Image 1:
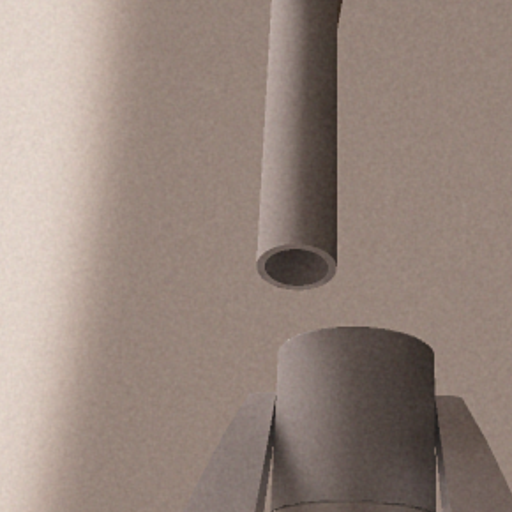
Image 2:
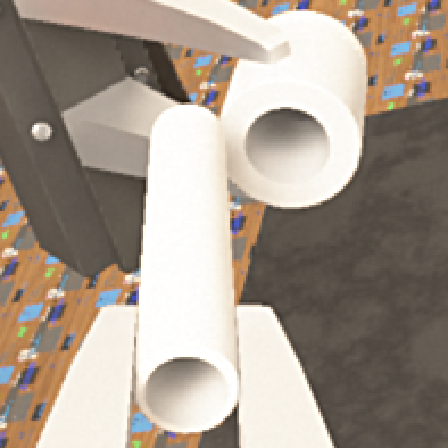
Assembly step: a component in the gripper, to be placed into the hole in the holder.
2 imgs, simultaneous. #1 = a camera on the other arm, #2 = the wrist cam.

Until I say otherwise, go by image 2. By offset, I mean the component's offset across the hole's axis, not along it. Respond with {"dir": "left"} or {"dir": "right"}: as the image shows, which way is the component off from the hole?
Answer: {"dir": "left"}
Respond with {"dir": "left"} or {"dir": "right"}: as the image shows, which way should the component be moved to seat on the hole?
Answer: {"dir": "right"}
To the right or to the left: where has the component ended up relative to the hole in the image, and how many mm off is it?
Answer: To the left, 17.3 mm
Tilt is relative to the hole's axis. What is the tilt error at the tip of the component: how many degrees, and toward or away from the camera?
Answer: 7° away from the camera
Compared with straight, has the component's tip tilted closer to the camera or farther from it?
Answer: Farther from the camera.
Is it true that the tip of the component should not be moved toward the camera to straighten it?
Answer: No
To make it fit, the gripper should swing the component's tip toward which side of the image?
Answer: Right
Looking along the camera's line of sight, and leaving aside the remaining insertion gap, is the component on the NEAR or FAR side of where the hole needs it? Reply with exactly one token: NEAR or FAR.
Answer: NEAR
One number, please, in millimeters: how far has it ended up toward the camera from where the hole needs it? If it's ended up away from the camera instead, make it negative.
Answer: +0.9 mm
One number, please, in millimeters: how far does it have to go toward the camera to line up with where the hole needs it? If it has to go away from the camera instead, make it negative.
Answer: -0.9 mm
